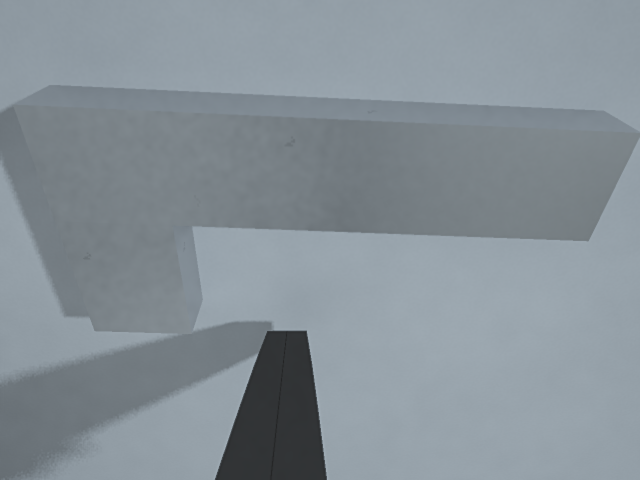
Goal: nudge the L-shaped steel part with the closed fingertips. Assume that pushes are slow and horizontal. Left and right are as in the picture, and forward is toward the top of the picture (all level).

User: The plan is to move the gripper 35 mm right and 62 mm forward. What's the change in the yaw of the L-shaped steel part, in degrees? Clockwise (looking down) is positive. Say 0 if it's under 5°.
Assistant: -24

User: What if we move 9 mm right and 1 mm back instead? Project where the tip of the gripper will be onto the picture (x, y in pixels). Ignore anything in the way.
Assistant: (321, 343)
